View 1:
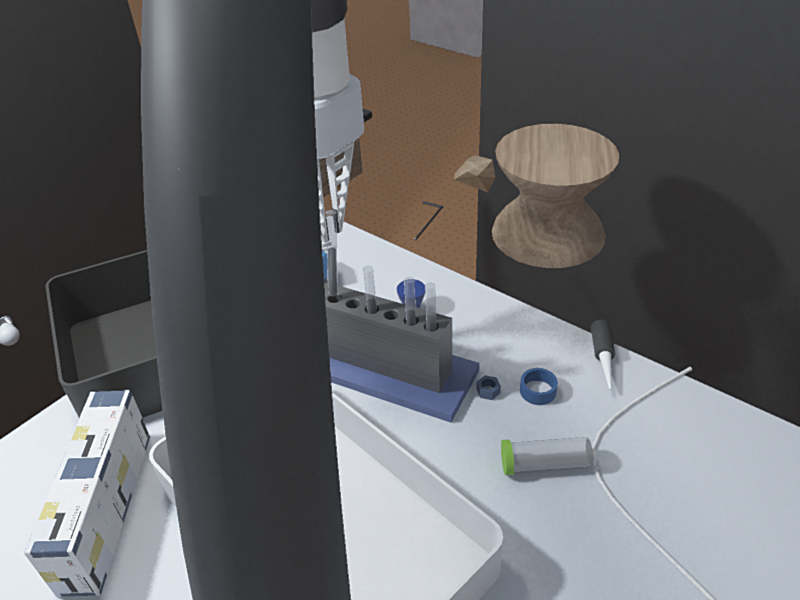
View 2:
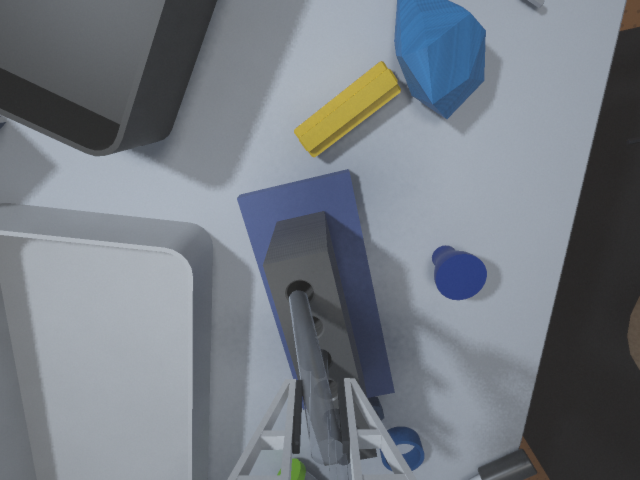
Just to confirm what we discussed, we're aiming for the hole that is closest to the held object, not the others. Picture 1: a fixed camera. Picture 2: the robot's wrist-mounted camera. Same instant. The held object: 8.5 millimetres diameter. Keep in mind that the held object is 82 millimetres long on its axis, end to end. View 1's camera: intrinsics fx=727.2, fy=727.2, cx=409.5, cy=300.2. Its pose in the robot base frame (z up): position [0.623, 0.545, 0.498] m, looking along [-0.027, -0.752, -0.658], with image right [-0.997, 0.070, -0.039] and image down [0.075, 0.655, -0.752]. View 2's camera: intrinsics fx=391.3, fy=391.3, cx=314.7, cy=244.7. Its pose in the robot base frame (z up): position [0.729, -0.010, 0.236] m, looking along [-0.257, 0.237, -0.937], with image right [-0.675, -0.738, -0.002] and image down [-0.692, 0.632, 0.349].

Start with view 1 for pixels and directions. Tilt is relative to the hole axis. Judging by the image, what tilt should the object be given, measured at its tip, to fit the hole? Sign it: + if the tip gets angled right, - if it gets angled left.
5.8°

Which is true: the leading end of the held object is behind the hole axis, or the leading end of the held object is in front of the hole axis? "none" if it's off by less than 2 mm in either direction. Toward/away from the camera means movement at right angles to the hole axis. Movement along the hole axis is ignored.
none

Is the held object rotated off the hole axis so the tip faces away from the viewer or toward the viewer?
Toward

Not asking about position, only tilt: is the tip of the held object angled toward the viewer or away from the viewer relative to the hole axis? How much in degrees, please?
5.0° toward
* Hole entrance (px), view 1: (334, 297)
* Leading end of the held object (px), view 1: (332, 293)
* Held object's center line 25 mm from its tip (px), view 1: (332, 270)
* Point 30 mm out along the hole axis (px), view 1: (330, 271)
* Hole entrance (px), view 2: (300, 293)
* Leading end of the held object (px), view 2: (298, 297)
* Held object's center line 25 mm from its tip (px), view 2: (304, 328)
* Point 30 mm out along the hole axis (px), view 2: (297, 329)
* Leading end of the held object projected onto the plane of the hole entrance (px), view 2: (298, 292)
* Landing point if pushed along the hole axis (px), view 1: (333, 298)
